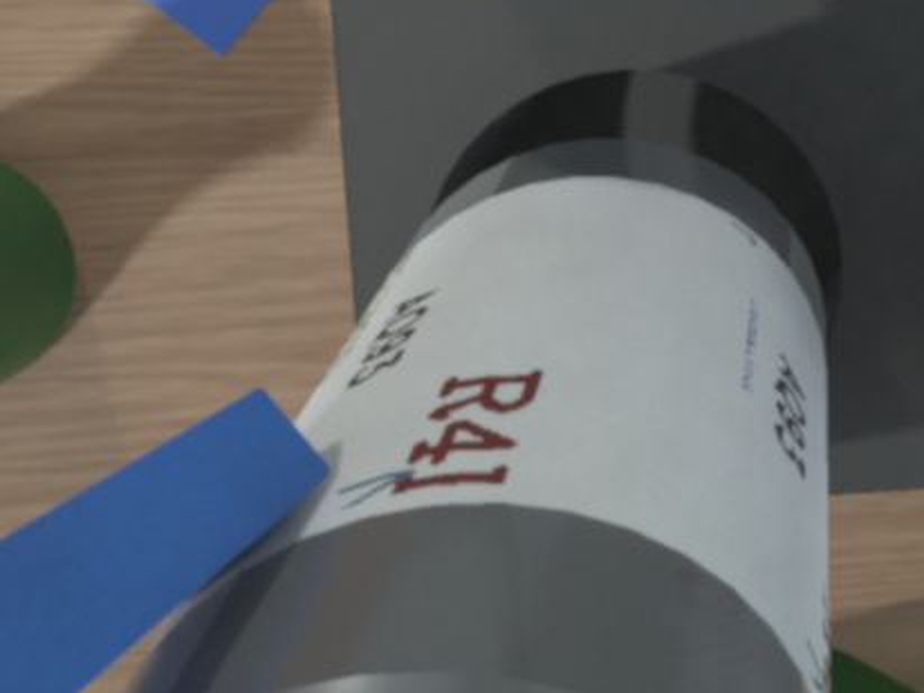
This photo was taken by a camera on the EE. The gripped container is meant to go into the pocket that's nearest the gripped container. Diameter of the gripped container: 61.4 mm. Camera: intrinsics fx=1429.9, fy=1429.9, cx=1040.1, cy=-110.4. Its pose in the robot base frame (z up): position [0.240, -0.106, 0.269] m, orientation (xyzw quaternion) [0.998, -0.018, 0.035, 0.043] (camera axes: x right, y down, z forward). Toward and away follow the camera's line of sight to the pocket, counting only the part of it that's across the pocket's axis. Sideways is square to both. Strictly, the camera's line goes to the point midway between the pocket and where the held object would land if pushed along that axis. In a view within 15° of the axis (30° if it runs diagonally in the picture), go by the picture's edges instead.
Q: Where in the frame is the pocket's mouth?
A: x=634, y=273
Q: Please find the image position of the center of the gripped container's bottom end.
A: x=610, y=334
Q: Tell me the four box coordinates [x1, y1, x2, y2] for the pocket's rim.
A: [422, 70, 841, 471]
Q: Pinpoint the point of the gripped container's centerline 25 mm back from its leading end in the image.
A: x=583, y=431
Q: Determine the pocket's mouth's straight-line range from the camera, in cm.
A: 23.7 cm
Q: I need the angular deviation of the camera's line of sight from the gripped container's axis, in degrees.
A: 29
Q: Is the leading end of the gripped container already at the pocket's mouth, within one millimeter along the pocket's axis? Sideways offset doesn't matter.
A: no
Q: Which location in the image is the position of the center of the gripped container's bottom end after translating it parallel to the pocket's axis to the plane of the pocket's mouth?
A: x=632, y=297
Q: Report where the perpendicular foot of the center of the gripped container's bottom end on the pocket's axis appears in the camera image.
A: x=613, y=308
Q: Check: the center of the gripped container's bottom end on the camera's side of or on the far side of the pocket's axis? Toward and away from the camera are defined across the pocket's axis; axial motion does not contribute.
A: far side
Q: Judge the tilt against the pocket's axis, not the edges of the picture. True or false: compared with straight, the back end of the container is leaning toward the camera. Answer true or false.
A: false
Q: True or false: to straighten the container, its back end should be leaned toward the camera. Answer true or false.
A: true
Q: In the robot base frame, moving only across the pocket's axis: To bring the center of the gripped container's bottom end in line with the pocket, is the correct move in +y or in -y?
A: +y
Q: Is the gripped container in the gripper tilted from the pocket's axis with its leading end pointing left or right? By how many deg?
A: 7 degrees left
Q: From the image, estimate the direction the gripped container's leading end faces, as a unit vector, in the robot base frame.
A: [-0.08, 0.11, -0.99]
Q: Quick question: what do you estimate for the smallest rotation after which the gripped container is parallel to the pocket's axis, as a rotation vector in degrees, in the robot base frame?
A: [-7, -4, 0]
